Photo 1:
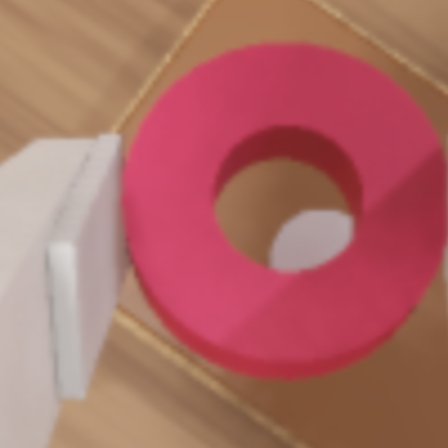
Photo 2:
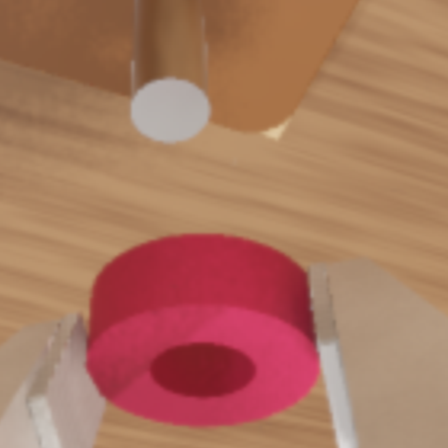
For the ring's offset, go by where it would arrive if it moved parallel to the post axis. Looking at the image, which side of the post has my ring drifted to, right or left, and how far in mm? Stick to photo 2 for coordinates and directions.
Right, 4.0 mm
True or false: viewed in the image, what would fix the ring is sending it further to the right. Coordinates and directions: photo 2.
False
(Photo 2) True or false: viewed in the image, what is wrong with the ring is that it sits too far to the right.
True
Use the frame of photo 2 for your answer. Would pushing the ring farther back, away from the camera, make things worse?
No
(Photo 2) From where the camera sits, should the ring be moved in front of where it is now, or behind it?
behind
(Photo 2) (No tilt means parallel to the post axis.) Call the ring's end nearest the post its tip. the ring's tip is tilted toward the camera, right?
yes
